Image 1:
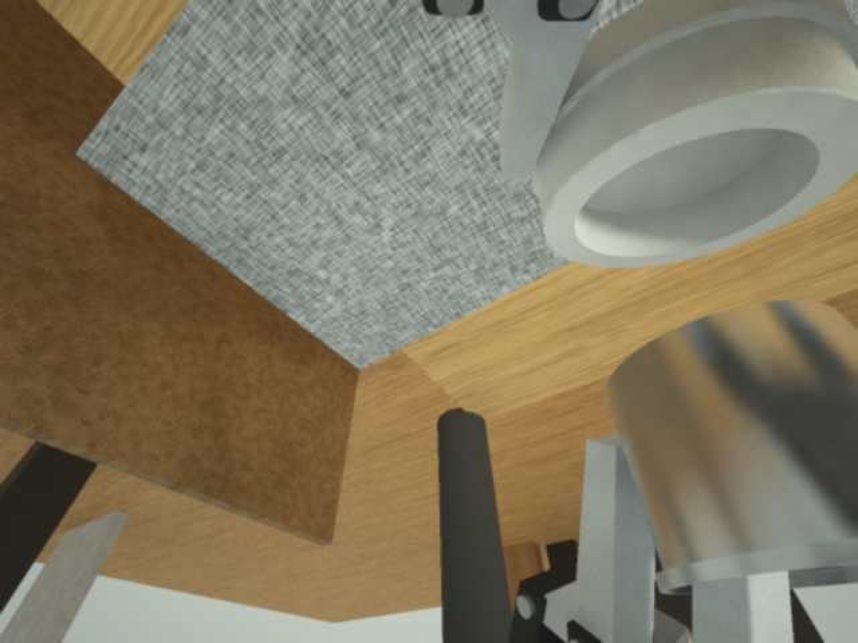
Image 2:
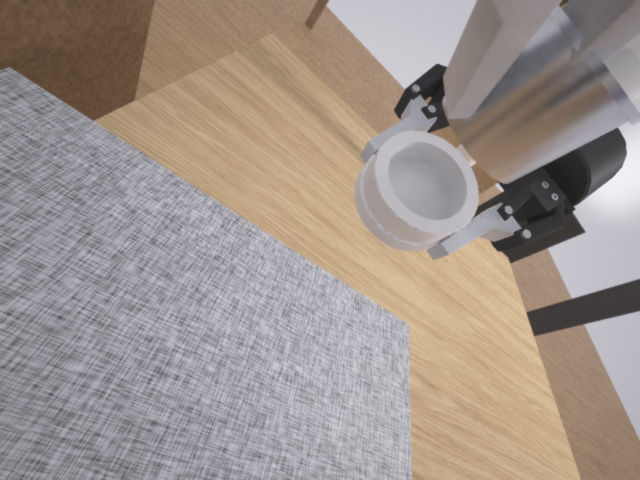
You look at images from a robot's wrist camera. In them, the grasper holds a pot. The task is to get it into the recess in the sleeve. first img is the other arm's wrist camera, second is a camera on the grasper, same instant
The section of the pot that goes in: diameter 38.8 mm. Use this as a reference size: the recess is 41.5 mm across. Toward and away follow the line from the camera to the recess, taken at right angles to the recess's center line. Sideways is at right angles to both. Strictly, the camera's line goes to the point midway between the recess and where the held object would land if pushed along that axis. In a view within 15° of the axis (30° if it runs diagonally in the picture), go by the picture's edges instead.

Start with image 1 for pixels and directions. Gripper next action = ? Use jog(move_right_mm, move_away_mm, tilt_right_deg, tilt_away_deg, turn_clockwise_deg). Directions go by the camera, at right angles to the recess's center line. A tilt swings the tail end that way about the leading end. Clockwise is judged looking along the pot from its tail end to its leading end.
jog(0.8, -3.2, -15, 16, 0)

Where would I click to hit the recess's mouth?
(680, 208)

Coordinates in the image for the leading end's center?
(712, 370)

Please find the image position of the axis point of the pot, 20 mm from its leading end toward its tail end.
(778, 478)

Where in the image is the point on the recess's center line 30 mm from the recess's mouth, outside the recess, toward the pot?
(712, 348)

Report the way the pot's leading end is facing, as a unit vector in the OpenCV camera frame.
[-0.04, -0.78, 0.63]

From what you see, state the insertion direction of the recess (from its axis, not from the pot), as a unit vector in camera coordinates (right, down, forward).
[0.00, -0.95, 0.30]

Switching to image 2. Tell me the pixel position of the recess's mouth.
(428, 179)

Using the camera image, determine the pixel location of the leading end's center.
(479, 138)

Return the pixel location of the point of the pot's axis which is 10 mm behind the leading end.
(507, 117)

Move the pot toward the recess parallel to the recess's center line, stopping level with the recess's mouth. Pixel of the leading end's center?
(426, 184)

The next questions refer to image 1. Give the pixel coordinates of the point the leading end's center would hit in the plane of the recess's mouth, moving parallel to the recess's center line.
(677, 217)

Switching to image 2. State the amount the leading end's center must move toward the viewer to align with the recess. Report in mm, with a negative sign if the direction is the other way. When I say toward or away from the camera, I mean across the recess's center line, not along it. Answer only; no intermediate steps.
-3

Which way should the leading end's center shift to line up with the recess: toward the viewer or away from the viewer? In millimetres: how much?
3 mm away
